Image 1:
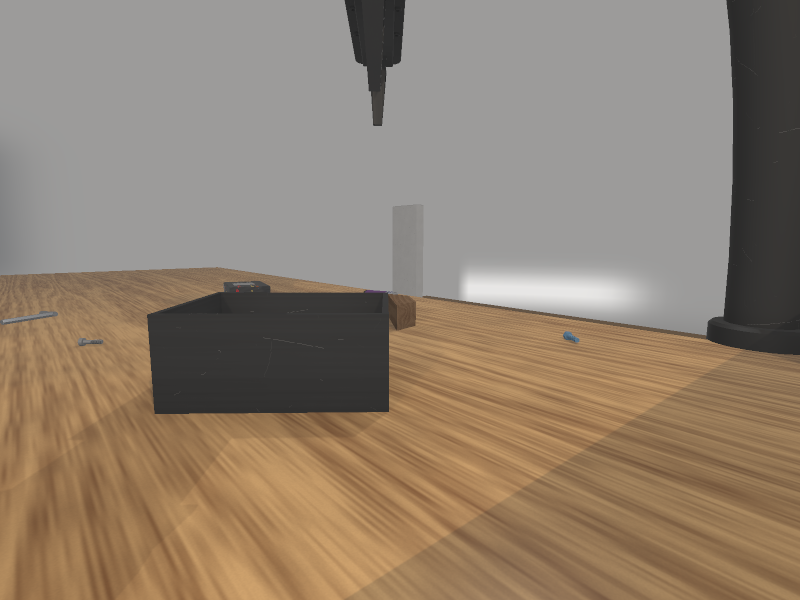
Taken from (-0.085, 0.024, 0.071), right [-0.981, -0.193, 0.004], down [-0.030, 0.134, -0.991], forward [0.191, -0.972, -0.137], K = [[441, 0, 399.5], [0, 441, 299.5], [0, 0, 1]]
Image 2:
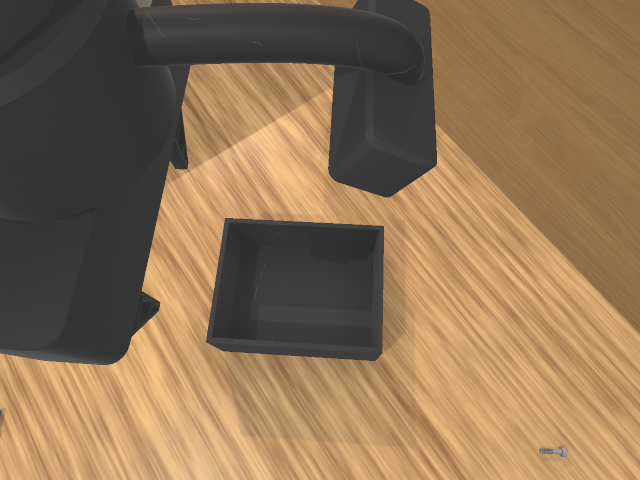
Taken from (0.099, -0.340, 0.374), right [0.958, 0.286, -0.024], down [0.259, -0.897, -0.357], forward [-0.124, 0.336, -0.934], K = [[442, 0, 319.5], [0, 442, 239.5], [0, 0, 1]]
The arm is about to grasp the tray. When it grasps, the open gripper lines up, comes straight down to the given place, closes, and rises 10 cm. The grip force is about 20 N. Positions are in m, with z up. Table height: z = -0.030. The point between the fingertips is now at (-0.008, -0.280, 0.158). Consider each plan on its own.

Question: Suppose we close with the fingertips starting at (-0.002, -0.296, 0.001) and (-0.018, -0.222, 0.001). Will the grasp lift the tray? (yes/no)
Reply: no

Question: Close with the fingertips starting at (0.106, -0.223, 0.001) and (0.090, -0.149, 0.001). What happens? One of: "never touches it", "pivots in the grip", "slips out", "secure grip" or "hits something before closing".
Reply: hits something before closing

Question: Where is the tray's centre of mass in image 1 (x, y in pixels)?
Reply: (290, 353)
